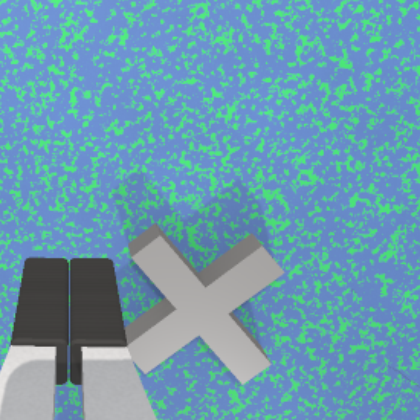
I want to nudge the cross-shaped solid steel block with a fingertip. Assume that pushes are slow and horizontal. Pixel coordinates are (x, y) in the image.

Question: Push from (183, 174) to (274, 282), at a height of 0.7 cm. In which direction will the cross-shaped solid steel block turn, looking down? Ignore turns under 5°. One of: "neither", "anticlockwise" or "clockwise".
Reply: clockwise
